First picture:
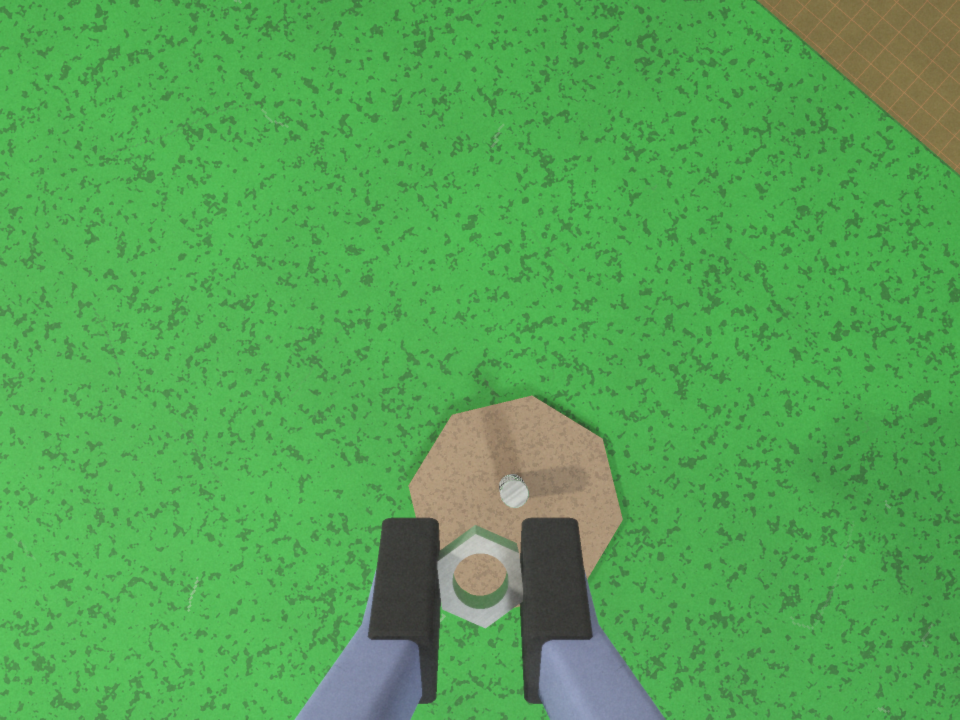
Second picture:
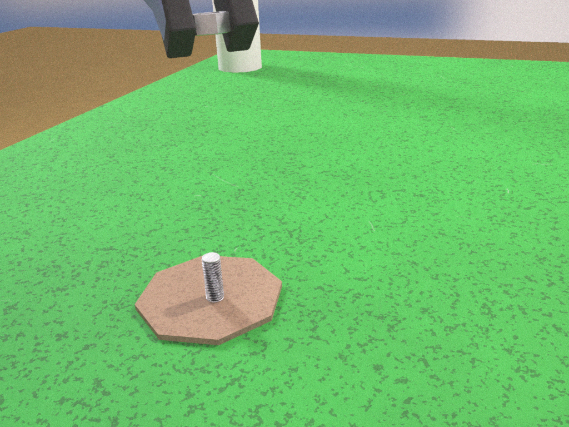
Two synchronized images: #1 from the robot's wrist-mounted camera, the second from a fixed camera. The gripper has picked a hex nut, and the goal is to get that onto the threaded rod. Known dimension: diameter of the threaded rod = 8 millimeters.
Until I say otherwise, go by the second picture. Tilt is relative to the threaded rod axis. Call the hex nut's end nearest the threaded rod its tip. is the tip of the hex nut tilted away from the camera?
no
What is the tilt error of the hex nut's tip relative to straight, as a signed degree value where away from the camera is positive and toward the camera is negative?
-4°
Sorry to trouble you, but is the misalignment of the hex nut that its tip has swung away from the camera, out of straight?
No
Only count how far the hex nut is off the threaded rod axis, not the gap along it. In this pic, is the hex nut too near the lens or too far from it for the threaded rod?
Too far
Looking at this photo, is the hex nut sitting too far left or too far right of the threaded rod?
It's sitting too far right.
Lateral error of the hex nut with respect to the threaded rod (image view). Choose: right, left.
Right
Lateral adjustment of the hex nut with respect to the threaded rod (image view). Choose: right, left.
Left
